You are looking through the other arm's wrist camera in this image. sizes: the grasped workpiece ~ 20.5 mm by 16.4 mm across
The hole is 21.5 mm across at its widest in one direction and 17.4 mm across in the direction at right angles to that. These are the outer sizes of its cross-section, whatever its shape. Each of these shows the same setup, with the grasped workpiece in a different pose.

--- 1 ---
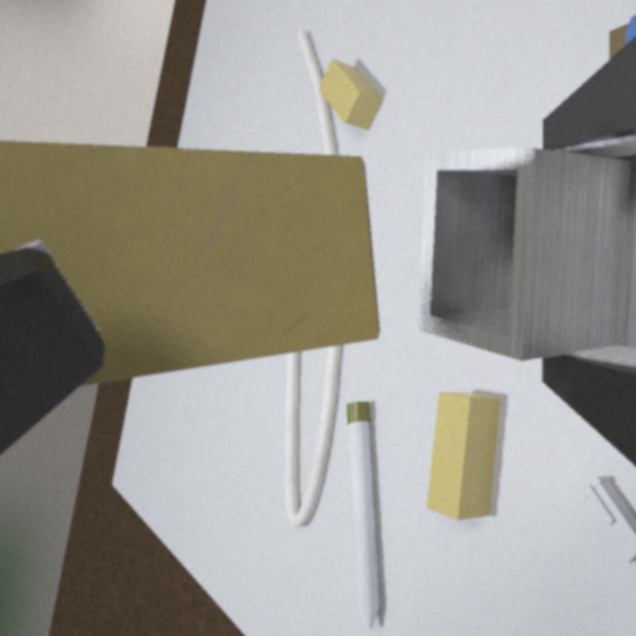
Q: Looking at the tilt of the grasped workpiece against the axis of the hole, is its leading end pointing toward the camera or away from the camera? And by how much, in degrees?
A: Toward, 2 degrees
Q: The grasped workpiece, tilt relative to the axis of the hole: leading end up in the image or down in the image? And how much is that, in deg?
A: Up, 3 degrees
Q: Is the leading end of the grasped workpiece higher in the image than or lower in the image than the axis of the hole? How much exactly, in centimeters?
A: Lower, 0.1 cm
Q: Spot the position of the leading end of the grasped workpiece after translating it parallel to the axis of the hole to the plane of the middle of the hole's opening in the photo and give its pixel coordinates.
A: [462, 251]

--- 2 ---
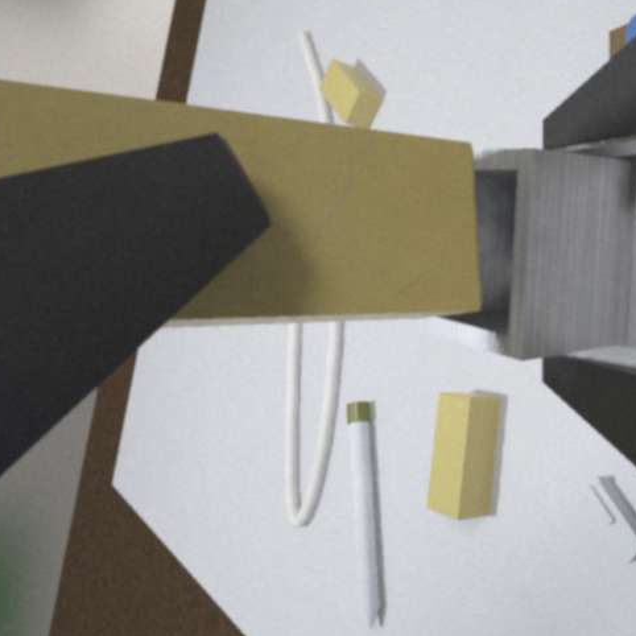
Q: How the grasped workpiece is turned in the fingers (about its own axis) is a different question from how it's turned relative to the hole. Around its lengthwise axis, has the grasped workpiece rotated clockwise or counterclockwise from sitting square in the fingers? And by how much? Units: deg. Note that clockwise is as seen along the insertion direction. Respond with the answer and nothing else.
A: Counterclockwise, 4 degrees
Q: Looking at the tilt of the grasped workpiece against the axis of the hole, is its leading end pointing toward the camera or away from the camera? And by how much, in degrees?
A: Toward, 9 degrees
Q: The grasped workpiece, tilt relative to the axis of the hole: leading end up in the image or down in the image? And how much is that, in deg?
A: Down, 2 degrees
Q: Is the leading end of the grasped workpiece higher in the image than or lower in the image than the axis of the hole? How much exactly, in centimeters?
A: Higher, 0.2 cm
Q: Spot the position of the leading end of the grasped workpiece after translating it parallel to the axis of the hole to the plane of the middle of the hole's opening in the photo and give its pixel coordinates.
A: [479, 236]

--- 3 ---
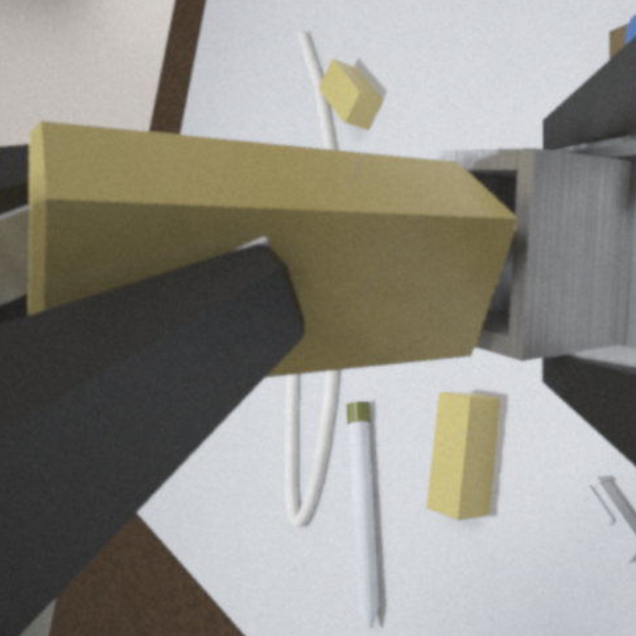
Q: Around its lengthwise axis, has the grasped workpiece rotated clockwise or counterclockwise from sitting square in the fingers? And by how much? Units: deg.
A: Counterclockwise, 1 degree
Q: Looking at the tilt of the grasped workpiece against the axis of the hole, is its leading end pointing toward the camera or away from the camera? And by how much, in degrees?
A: Toward, 7 degrees
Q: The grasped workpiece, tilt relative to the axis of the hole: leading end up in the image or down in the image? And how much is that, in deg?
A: Down, 1 degree
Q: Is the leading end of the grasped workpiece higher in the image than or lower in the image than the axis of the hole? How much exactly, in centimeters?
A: Lower, 0.1 cm
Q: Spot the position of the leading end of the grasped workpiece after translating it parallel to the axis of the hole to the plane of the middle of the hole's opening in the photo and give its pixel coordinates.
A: [478, 257]
